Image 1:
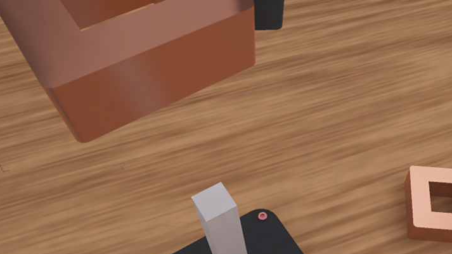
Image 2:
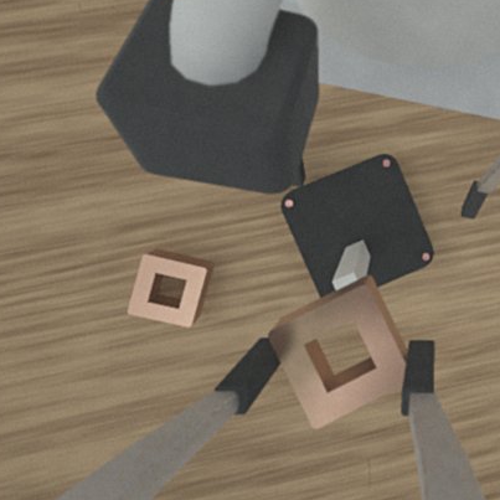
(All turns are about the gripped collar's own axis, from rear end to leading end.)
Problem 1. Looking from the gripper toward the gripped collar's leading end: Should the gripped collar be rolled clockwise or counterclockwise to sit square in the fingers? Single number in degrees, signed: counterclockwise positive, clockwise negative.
-27.3
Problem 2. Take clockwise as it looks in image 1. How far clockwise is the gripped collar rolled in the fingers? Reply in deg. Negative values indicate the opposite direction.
-27.3
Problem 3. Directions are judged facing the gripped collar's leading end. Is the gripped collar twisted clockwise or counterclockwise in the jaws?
Clockwise
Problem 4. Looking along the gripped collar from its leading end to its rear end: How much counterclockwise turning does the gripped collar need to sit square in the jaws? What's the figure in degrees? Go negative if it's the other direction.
27.3
